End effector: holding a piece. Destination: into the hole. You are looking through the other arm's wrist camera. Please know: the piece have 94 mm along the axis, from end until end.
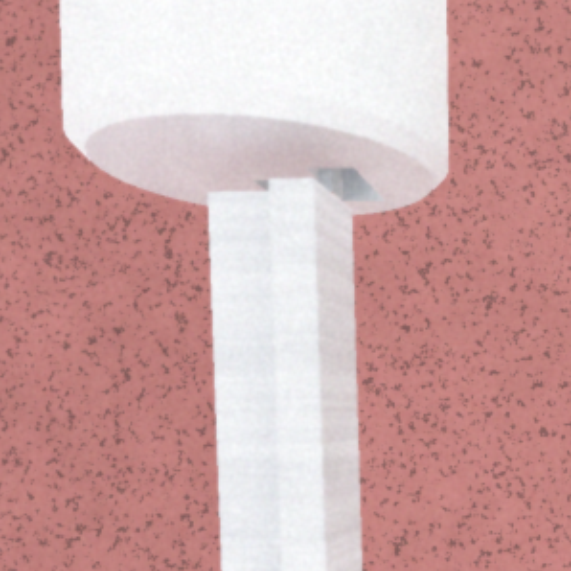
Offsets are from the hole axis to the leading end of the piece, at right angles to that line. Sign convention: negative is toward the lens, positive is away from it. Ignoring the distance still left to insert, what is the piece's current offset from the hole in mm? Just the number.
-18

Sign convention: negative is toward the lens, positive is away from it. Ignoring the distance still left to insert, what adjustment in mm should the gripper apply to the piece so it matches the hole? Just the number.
18

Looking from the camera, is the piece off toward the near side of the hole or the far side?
Near side

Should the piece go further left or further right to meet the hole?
right

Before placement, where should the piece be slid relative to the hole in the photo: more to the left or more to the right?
It should be slid more to the right.

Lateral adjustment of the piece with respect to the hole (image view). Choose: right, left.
Right
